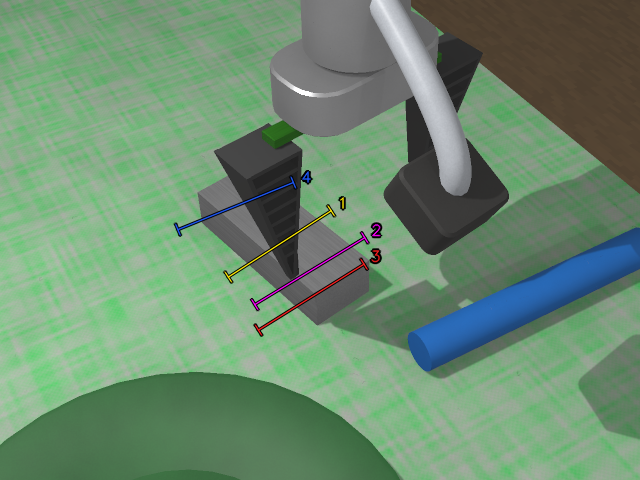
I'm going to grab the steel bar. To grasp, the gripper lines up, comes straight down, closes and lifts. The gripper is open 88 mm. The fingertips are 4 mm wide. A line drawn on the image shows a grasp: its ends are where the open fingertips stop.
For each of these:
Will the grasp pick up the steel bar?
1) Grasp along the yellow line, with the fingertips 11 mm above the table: Yes
